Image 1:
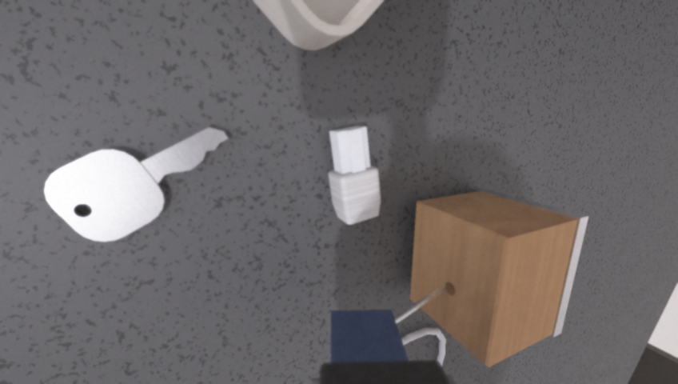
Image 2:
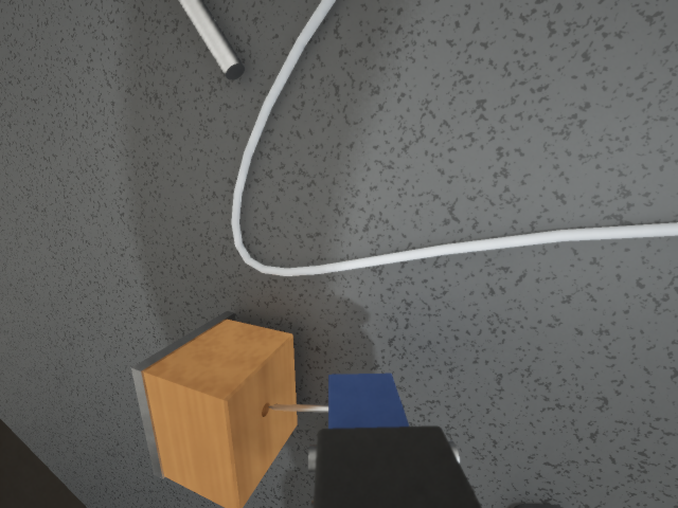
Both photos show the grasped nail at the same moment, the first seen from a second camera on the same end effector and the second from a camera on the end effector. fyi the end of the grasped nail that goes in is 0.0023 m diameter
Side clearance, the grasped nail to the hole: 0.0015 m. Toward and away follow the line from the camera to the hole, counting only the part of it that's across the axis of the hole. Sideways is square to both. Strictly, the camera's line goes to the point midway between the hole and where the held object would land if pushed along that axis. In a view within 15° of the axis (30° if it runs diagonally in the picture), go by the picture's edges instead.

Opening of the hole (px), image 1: (450, 288)
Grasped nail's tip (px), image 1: (446, 285)
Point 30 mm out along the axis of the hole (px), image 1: (385, 310)
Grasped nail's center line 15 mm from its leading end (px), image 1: (416, 305)
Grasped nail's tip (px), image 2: (268, 407)
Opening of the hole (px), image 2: (265, 409)
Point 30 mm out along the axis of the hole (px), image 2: (336, 434)
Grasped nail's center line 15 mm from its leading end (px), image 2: (300, 408)
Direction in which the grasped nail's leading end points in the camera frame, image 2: [-0.88, 0.20, 0.43]
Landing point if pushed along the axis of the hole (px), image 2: (268, 406)
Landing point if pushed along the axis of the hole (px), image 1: (446, 285)
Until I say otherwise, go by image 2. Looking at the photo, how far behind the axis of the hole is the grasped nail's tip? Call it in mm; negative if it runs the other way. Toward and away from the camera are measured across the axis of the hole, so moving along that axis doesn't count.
+1.4
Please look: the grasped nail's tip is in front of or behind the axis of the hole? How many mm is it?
Behind, 1.4 mm
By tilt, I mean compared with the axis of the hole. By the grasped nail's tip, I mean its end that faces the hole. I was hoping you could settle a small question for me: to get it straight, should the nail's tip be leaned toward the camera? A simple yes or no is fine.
Yes
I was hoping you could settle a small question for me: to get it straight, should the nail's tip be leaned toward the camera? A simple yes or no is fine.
Yes
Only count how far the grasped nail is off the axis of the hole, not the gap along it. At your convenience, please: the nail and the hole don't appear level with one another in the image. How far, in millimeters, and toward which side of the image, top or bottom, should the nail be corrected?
Toward the bottom, 1.2 mm
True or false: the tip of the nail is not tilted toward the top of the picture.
True
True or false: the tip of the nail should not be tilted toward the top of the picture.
False
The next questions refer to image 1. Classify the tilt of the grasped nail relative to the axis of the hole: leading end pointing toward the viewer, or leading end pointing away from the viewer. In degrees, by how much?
Toward, 12°
